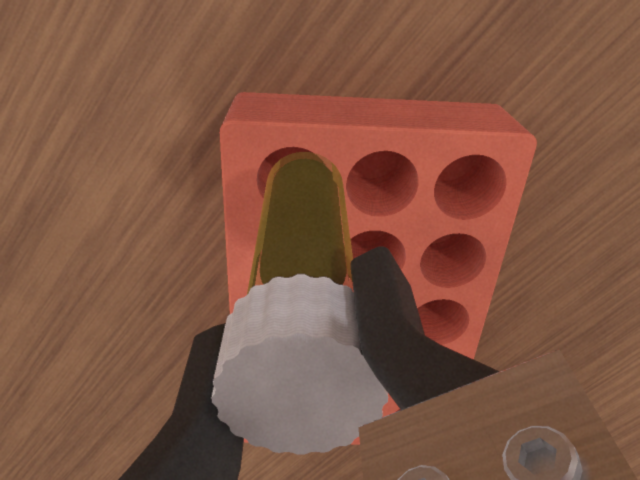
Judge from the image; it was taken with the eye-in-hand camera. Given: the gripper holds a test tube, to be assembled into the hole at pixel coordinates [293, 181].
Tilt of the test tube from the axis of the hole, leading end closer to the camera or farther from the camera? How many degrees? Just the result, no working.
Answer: 0°

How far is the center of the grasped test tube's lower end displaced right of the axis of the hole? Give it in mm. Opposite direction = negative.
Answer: 3.3

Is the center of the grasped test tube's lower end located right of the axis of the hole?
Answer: Yes

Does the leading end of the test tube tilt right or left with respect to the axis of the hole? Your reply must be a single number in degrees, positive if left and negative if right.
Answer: 0

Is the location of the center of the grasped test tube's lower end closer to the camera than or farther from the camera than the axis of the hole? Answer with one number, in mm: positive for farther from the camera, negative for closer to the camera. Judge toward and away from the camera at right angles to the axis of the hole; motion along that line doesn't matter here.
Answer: -11.7
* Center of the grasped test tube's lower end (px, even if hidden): (304, 186)
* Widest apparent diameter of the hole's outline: 73 px
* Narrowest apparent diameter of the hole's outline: 66 px
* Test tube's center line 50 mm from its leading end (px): (302, 313)
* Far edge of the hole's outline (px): (292, 213)
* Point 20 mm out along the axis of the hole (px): (291, 211)
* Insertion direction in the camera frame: [-0.02, -0.52, 0.85]
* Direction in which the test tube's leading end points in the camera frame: [-0.02, -0.53, 0.85]

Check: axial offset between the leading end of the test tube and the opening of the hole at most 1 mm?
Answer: No
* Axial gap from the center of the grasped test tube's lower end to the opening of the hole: 27.8 mm
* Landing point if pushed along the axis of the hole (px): (305, 146)
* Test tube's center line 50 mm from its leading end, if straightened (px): (302, 313)
